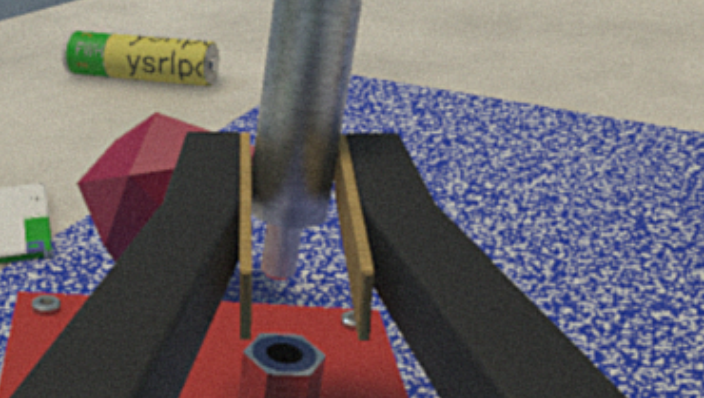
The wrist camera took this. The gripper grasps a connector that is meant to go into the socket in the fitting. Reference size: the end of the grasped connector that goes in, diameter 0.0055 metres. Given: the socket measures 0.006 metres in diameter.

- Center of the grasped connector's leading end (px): [277, 273]
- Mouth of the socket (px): [284, 353]
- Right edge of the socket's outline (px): [303, 356]
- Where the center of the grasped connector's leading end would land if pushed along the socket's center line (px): [269, 336]
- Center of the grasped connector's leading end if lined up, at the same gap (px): [293, 289]
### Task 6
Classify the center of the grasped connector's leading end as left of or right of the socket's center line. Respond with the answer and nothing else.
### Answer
Left
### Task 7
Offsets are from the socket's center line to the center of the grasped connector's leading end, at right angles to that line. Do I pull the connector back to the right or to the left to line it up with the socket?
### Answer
right
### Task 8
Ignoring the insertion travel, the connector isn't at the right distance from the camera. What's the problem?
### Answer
It's too far from the camera.
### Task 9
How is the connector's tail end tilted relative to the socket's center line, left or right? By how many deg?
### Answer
Right, 1 degree
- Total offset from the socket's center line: 5.0 mm
